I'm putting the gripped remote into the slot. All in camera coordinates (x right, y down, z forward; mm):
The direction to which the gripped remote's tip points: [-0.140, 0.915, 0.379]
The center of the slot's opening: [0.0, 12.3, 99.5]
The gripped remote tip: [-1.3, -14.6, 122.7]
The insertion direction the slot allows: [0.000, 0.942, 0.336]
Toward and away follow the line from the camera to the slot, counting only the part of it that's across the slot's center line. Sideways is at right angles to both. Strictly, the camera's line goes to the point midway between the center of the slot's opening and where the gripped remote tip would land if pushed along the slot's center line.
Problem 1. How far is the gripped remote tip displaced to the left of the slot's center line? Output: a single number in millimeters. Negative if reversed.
1.1
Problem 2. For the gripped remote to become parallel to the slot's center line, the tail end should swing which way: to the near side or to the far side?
far side
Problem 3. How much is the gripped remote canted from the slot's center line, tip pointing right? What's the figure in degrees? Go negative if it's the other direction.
-8
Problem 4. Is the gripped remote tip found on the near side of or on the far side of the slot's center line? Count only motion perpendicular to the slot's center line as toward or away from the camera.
far side
